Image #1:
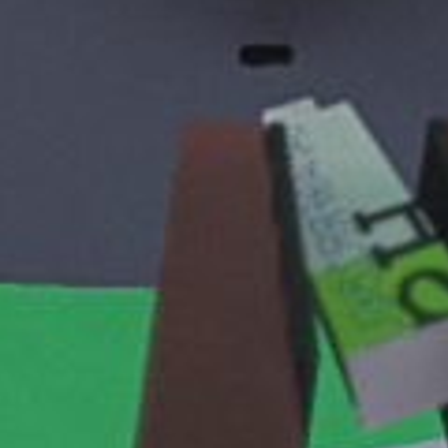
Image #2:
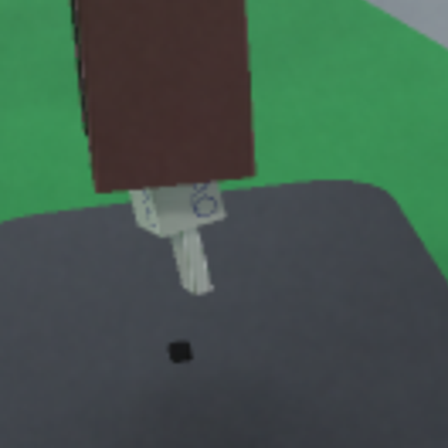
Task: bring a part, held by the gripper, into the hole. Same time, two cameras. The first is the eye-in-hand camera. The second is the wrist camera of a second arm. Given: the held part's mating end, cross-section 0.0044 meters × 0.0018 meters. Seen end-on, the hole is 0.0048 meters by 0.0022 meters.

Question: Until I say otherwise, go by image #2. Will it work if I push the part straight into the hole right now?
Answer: No. Tilt the part's back end 8° right and 7° toward the camera, pivoting on its tip. Turn it 14° clockwise, as seen from its back end. Move the part 2 mm left and 2 mm toward the camera. Then push it straight in.
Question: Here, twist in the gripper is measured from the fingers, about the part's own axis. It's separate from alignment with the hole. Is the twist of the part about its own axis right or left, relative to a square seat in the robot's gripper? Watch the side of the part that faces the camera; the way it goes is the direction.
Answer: right
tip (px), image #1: [288, 113]
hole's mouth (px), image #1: [266, 55]
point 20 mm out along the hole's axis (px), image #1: [287, 202]
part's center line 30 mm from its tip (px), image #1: [410, 348]
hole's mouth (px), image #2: [180, 351]
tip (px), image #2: [197, 288]
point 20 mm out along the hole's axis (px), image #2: [159, 151]
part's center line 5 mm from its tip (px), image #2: [185, 238]
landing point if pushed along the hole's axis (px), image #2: [202, 342]
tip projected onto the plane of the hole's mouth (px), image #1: [283, 78]
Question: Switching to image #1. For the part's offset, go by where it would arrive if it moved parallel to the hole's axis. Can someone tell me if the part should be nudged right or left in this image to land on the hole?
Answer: It should be nudged left.
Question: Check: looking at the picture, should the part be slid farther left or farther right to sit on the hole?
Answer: Farther left
